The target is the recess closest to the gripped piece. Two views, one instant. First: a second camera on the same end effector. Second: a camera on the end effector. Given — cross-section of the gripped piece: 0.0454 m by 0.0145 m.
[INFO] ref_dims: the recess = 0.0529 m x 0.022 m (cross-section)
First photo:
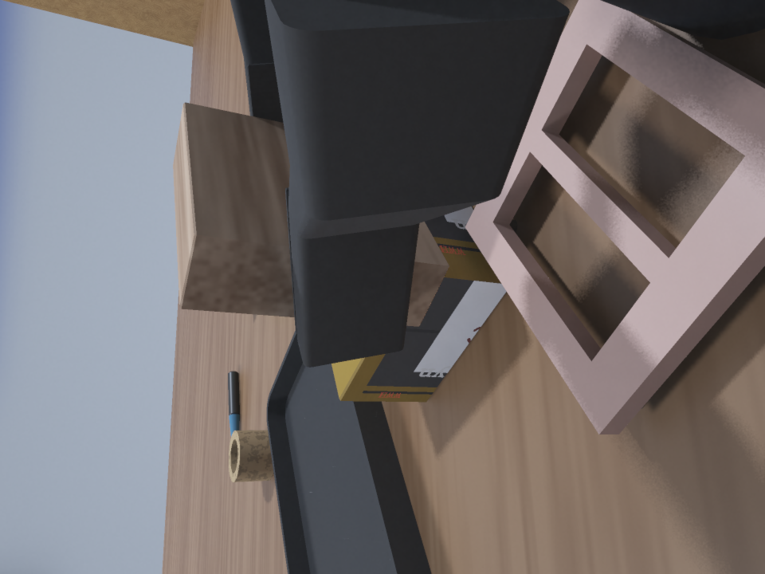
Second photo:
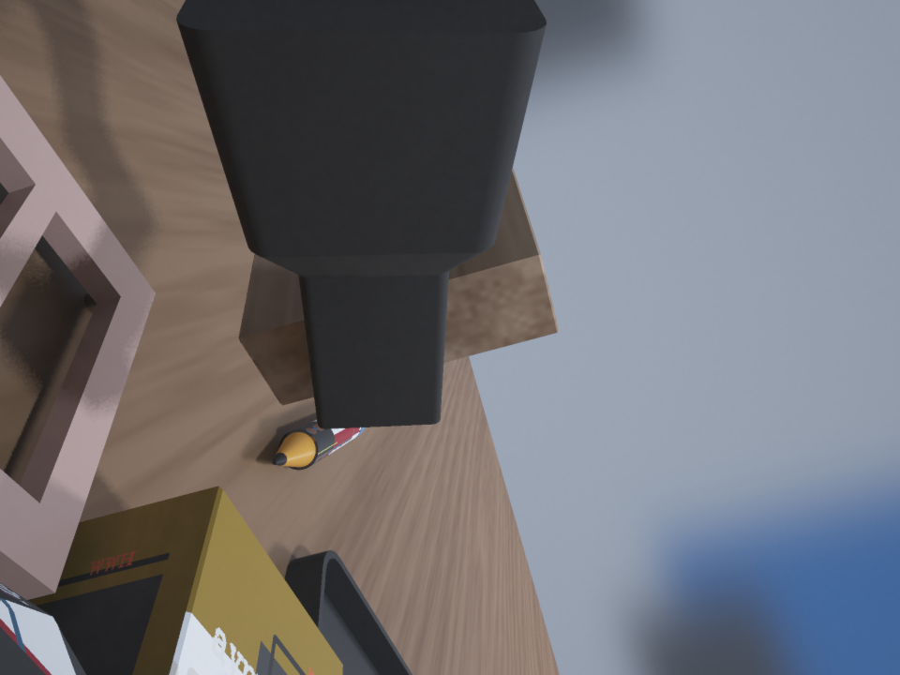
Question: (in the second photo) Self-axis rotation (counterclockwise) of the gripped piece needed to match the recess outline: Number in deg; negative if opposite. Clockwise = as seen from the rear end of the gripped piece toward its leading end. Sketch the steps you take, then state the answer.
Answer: Across its leading end, its midline runs from (254, 246) to (291, 311)
Matched to the recess, that would run from (254, 246) to (291, 311)
So it's rolled about 0°
Answer: 0
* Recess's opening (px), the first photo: (558, 247)
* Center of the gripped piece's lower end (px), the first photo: (399, 226)
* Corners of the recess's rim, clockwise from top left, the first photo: (529, 151), (650, 282), (591, 361), (492, 222)
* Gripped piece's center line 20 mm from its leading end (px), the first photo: (307, 212)
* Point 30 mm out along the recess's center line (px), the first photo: (448, 231)
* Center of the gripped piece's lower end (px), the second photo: (273, 280)
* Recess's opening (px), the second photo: (48, 342)
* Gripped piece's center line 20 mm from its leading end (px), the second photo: (386, 248)
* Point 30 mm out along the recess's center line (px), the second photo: (207, 296)
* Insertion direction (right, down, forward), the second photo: [-0.96, 0.26, 0.11]
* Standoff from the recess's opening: 41.8 mm
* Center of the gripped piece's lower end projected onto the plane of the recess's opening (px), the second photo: (51, 345)
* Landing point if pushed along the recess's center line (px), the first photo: (556, 249)
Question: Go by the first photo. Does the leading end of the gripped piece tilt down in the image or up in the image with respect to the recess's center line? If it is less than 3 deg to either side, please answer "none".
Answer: none
